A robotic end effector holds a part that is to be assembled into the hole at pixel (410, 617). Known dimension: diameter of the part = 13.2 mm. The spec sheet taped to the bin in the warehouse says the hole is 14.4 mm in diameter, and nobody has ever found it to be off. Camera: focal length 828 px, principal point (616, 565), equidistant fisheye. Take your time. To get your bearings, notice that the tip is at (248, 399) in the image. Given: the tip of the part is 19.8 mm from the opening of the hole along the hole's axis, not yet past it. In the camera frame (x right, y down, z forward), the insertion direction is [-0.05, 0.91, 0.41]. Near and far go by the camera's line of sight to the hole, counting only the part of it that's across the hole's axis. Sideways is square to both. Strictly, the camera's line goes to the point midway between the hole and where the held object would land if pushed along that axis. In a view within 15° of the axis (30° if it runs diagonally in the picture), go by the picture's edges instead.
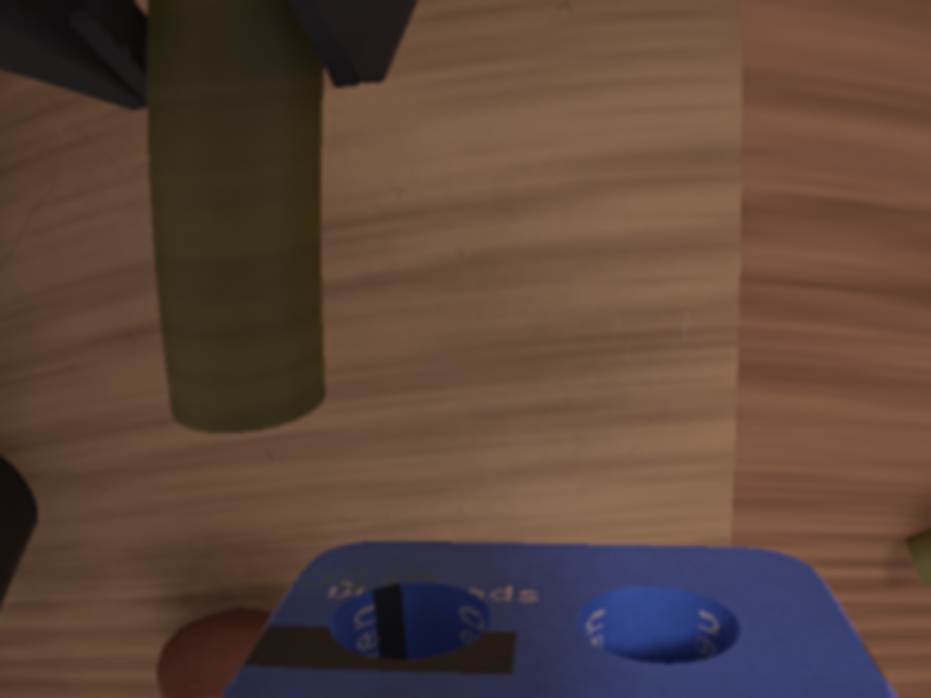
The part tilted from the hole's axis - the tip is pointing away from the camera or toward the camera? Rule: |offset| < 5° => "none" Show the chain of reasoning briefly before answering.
If it were straight, the part would be seen about 78° from end-on
It's seen about 68° from end-on
Its rear end leans 78 - 68 = 10° toward the camera, so its tip points away from the camera
Answer: away
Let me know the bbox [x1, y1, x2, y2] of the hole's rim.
[330, 582, 490, 659]
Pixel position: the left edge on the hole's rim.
(330, 626)
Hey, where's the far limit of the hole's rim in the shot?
(400, 583)
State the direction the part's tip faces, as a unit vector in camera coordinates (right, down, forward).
[-0.11, 0.82, 0.55]
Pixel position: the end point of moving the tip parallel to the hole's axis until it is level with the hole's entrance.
(273, 615)
